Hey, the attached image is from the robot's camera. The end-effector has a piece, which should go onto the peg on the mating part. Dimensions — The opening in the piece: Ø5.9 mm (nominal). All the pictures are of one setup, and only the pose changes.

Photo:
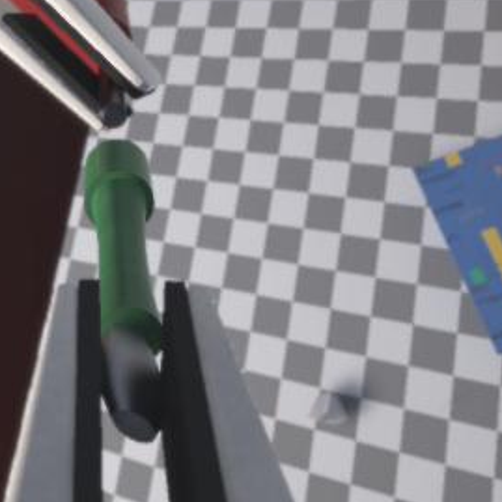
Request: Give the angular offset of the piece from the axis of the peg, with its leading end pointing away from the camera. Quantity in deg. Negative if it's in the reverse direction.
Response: 0.0
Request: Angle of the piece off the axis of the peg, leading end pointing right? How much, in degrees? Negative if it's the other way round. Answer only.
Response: 0.0

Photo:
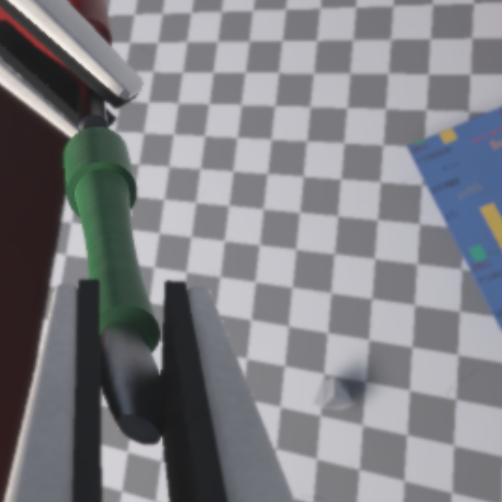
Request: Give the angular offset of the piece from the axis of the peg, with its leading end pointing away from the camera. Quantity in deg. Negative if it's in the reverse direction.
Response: -1.7
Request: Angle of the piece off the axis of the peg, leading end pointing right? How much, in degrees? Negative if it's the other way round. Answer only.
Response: -2.1

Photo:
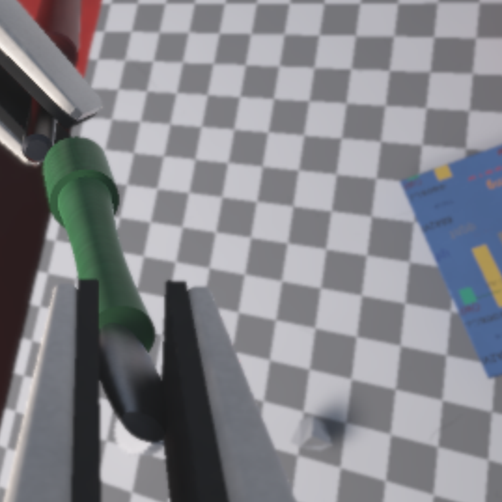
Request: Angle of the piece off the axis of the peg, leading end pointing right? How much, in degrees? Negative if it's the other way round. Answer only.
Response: -7.4

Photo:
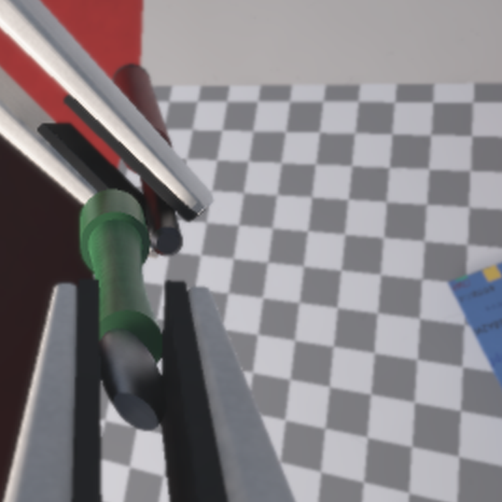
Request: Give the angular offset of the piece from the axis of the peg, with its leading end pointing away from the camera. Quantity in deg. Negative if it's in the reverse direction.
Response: +3.5
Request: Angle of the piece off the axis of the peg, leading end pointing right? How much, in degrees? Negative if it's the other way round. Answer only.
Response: -1.3

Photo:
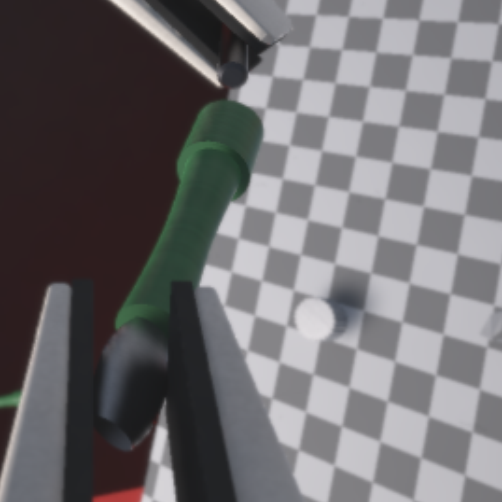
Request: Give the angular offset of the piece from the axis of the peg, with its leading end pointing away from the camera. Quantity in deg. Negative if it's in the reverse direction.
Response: -1.4
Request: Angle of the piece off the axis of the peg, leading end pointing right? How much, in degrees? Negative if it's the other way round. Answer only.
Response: +9.7

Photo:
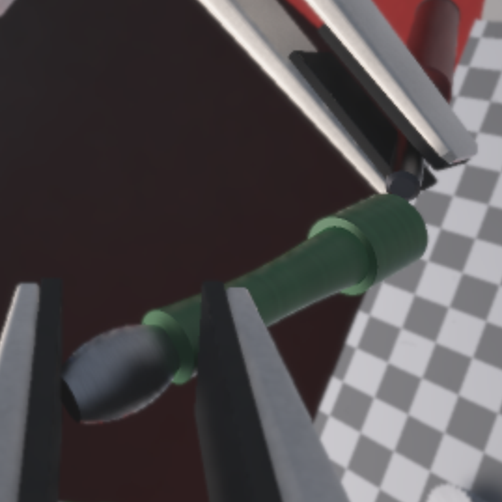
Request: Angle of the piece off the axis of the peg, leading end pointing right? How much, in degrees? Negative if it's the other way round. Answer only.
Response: +26.1

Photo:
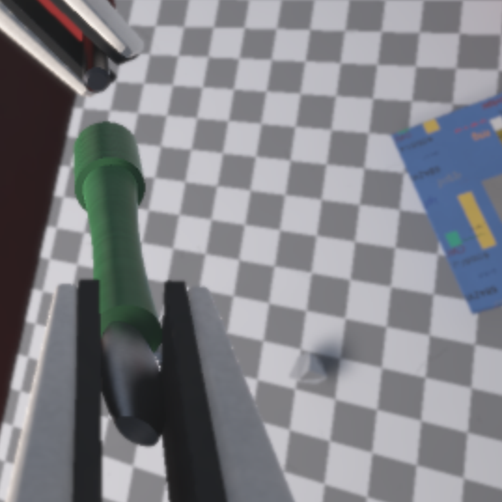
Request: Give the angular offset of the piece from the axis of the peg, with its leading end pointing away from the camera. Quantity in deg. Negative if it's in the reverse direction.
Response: -1.9
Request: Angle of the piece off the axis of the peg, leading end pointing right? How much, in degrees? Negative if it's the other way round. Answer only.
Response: -0.9

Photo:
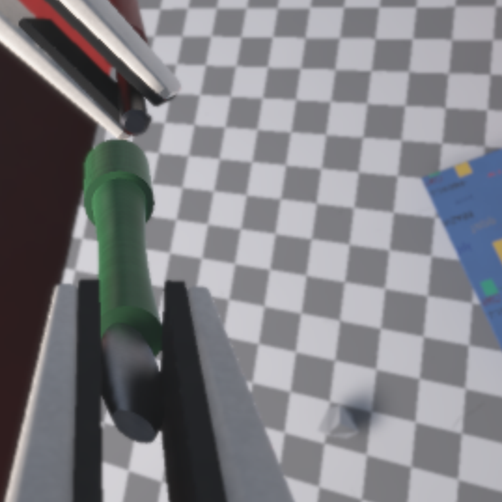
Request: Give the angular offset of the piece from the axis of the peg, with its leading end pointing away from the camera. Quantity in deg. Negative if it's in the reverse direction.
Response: -0.7
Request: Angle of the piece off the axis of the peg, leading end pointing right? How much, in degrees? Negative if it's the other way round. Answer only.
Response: +0.2
